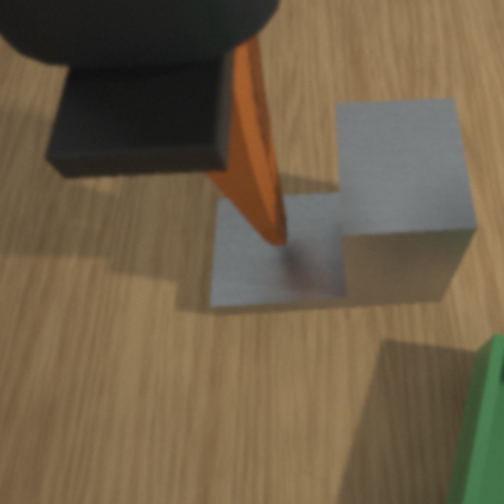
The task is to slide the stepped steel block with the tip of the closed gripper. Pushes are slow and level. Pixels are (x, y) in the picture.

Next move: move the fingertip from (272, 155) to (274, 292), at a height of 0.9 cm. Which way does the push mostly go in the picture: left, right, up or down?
down

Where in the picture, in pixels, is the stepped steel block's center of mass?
(370, 223)

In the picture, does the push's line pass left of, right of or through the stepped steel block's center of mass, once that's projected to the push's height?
Left of it

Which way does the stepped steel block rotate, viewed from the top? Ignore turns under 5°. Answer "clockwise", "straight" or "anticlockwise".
anticlockwise
